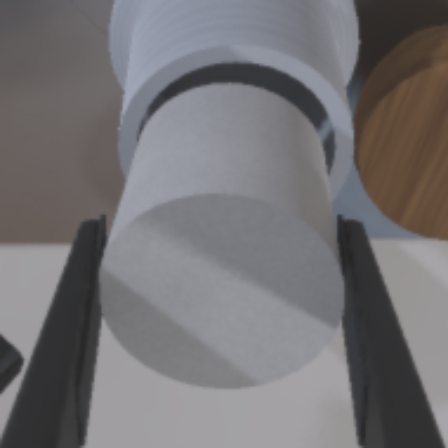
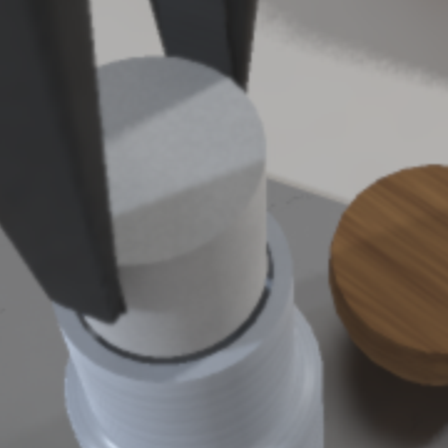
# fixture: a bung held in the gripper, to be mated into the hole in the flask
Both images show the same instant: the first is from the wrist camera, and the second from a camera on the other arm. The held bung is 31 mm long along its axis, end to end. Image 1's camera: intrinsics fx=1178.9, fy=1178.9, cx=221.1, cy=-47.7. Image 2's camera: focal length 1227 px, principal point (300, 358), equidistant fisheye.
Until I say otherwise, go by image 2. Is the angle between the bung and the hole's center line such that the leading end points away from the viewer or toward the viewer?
away
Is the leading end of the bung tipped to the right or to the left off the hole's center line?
right
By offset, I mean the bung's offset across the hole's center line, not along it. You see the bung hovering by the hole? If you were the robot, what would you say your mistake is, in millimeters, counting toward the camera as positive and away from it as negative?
+1 mm
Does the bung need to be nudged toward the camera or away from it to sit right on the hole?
Away from it
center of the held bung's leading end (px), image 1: (230, 164)
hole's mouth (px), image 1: (236, 148)
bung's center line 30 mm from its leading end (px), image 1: (220, 291)
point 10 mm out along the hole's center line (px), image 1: (236, 185)
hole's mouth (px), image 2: (170, 273)
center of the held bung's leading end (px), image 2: (169, 268)
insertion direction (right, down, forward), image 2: [0.02, 0.47, 0.88]
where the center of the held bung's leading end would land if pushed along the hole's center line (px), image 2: (171, 280)
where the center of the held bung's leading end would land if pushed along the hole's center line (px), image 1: (230, 152)
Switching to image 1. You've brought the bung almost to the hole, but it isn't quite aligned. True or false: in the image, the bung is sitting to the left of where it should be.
True
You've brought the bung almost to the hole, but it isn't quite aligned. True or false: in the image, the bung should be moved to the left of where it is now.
False
